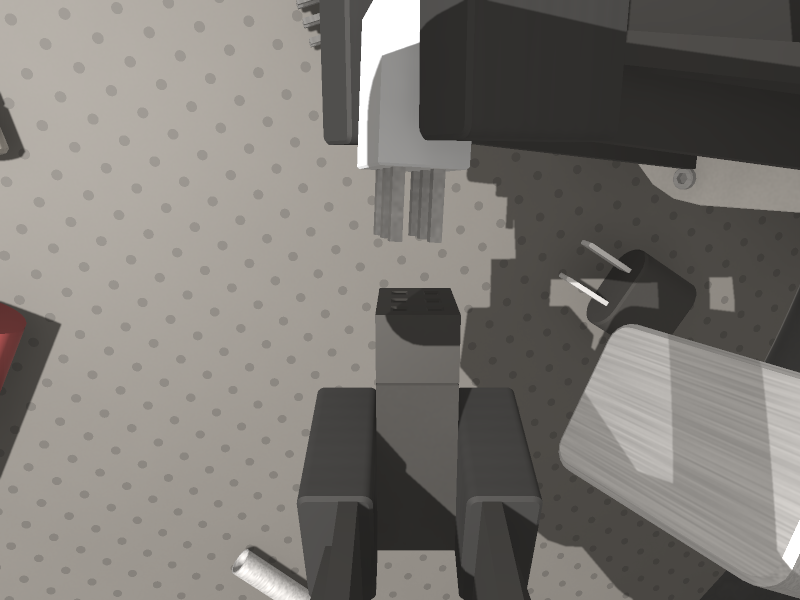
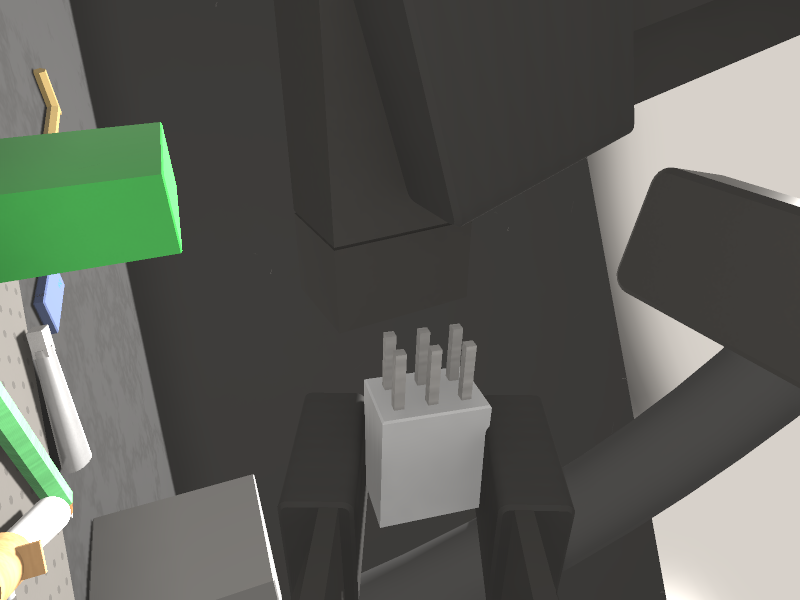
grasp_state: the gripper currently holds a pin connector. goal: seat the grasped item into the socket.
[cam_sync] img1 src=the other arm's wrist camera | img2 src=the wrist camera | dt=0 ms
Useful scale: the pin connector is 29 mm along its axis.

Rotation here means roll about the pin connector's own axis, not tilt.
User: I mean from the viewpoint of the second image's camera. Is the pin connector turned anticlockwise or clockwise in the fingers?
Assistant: Anticlockwise
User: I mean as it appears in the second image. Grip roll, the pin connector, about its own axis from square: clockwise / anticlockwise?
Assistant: Anticlockwise
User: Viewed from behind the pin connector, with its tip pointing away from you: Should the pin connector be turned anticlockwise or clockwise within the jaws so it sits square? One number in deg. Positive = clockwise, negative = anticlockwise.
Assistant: -17
